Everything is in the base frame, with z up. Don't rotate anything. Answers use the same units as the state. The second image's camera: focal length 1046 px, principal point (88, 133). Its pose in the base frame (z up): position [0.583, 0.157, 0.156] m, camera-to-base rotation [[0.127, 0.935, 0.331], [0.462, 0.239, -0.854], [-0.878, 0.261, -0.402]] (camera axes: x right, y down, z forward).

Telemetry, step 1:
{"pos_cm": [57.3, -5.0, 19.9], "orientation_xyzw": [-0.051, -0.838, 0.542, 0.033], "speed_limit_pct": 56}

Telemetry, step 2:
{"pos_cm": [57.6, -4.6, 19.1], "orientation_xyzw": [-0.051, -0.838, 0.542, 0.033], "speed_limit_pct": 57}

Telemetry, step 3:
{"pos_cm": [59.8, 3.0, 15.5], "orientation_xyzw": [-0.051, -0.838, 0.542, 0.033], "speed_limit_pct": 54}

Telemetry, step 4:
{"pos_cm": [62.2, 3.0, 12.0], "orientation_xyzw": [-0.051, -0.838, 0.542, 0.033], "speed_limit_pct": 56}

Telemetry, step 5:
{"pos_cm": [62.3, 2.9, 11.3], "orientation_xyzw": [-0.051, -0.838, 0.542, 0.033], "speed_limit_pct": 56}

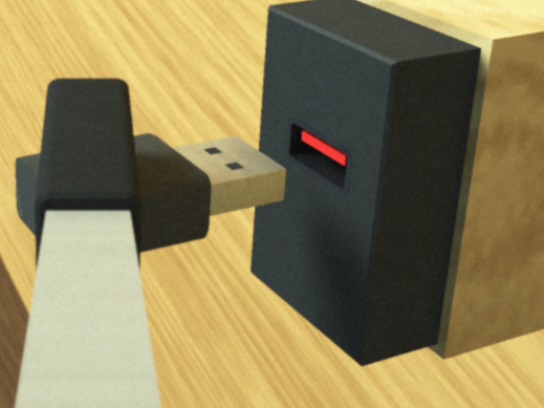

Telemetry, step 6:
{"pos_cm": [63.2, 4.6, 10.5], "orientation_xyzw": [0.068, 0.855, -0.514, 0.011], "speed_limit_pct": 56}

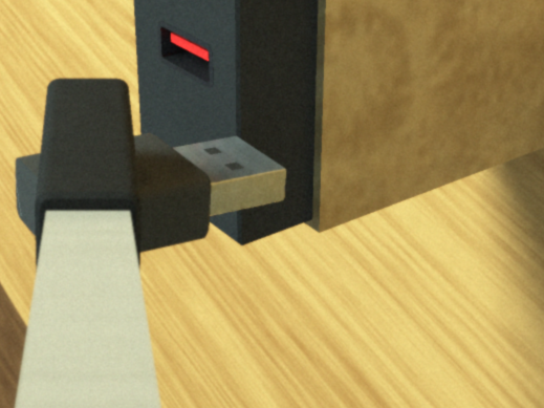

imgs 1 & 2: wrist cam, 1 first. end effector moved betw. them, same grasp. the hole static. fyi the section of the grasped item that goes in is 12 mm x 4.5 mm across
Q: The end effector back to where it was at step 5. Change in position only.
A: [-0.9, -1.7, 0.8]
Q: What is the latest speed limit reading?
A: 56%
